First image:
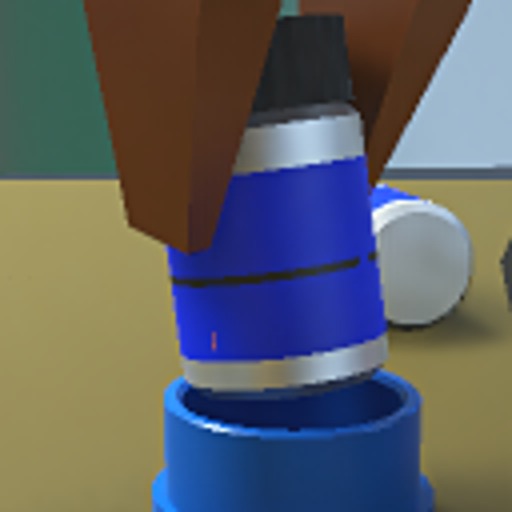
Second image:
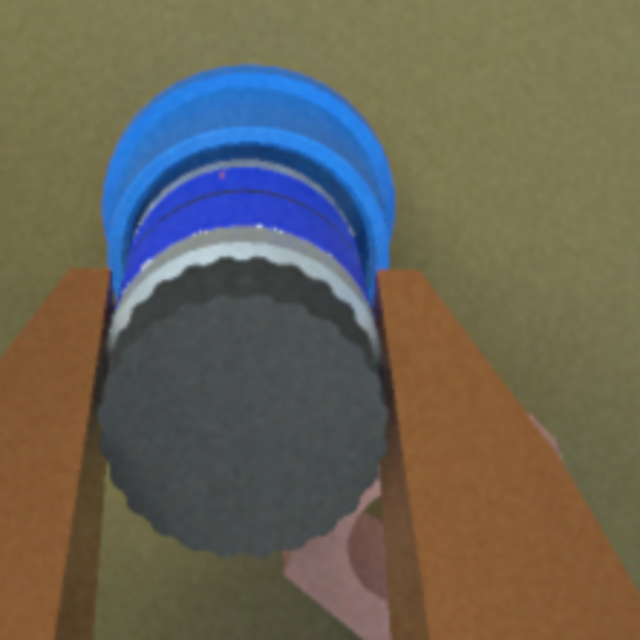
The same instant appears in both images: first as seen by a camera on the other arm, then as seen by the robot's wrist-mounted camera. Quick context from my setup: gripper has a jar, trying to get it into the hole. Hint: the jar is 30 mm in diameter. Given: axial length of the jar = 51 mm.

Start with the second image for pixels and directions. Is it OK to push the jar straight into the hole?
Not yet. Swing the jar's rear end 9 degrees away from the camera, pivoting on its leading end. Then slide it straight in.
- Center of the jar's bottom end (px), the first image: (287, 379)
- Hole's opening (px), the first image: (290, 392)
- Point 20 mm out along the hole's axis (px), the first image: (290, 259)
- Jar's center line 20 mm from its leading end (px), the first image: (270, 244)
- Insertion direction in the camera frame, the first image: [0.03, 0.98, 0.20]
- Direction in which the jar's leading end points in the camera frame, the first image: [0.14, 0.99, 0.09]
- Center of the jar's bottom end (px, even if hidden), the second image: (243, 266)
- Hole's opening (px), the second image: (248, 260)
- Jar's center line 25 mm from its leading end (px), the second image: (243, 335)
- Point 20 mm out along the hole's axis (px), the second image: (248, 335)
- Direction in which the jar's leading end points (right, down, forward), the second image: [0.03, -0.35, 0.93]
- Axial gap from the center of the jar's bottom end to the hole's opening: 0.0021 m
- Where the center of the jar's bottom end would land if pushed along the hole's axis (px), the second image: (243, 259)
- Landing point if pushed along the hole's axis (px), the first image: (287, 393)
